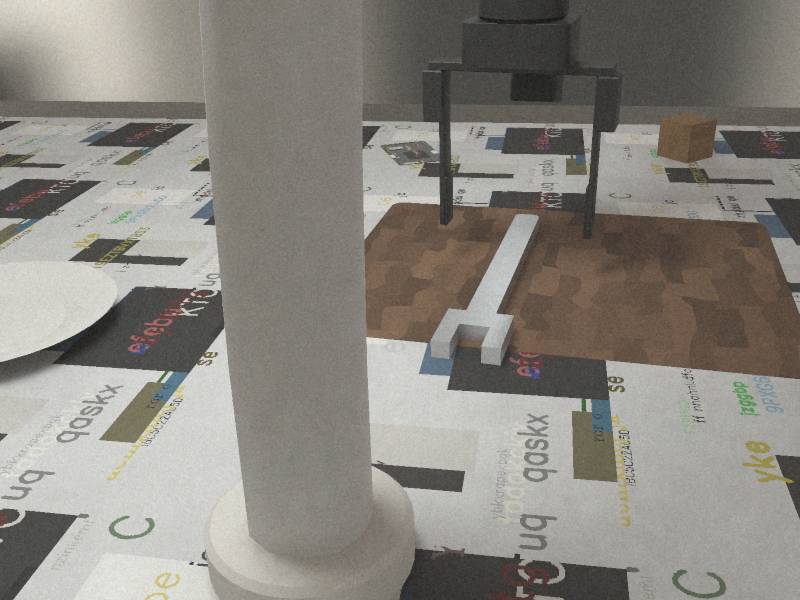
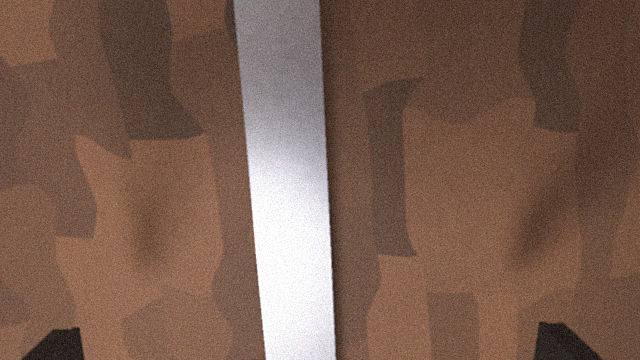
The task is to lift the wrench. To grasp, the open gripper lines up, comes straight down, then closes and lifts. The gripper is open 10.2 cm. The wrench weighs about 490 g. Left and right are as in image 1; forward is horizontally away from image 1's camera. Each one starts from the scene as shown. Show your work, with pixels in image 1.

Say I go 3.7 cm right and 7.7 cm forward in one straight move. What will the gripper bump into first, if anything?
Path of the gripper's tip: [515, 228] to [548, 194]
Height above the table: 3.3 cm to 3.3 cm
Nothing is in the way.
Answer: Nothing

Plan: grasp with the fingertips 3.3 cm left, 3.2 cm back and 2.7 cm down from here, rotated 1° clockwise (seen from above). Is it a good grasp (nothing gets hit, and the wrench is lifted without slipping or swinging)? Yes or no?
Open fingertips: [409, 271] and [544, 288]
Their height above the table: 0.5 cm
Way in: clear.
The fingers overlap it by 0.6 cm from their tips.
Width at the pads: 1.9 cm
Once gripped, the pads press on it head-on.
Weight: about 490 g
Center of mass: [498, 281], 0.1 cm horizontally from the middle of where it's gripped
The pads can hold that.
Answer: Yes

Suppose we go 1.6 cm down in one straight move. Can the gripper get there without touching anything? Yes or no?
Path of the gripper's tip: [515, 228] to [514, 247]
Height above the table: 3.3 cm to 1.7 cm
Nothing is in the way.
Answer: Yes

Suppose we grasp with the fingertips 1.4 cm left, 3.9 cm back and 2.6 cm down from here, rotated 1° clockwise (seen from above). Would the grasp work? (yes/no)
Open fingertips: [434, 273] and [572, 291]
Their height above the table: 0.6 cm
Way in: clear.
The fingers overlap it by 0.5 cm from their tips.
Width at the pads: 2.0 cm
Once gripped, the pads press on it head-on.
Weight: about 490 g
Center of mass: [498, 281], 0.1 cm horizontally from the middle of where it's gripped
The pads can hold that.
Answer: yes

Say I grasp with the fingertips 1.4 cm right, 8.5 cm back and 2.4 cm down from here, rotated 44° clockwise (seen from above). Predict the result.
Open fingertips: [508, 278] and [599, 337]
Their height above the table: 0.9 cm
Way in: a finger hits the wrench at [514, 272].
Answer: A finger hits the wrench on the way in.

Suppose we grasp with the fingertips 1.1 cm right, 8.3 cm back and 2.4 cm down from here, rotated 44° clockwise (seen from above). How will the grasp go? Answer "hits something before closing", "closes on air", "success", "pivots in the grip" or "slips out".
Open fingertips: [504, 278] and [594, 336]
Their height above the table: 0.8 cm
Way in: a finger hits the wrench at [514, 272].
Answer: hits something before closing
